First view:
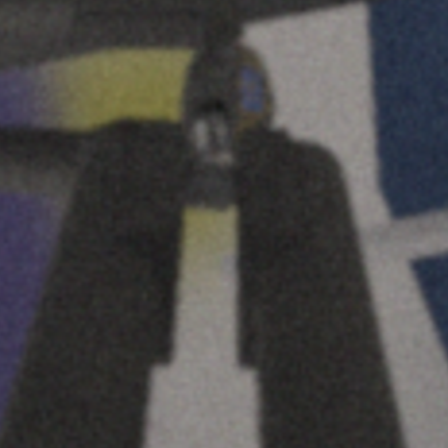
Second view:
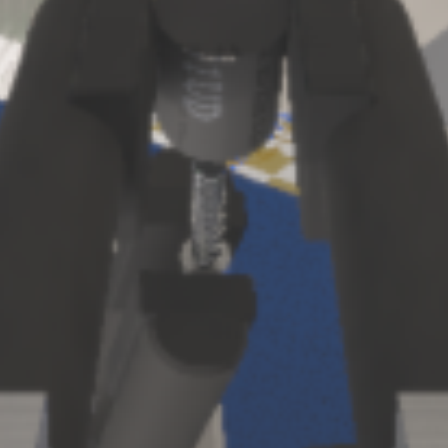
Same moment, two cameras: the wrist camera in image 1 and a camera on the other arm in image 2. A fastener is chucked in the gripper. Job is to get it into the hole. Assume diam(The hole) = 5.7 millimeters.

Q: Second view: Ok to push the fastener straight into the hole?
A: Yes. It's lined up and straight, so slide it straight in.
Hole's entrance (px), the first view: (214, 113)
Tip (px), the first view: (213, 127)
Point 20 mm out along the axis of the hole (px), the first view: (212, 143)
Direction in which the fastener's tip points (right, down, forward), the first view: [0.01, -0.12, 0.99]
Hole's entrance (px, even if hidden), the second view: (212, 124)
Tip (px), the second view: (210, 164)
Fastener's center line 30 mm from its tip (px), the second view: (205, 265)
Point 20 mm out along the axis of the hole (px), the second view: (208, 200)
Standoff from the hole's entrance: 10 mm
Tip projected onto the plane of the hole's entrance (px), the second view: (212, 124)
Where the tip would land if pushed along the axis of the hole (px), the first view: (214, 113)
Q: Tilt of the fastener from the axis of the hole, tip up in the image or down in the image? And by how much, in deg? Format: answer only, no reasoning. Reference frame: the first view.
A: 0°
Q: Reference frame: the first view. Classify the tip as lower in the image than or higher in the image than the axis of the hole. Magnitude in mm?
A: 0 mm
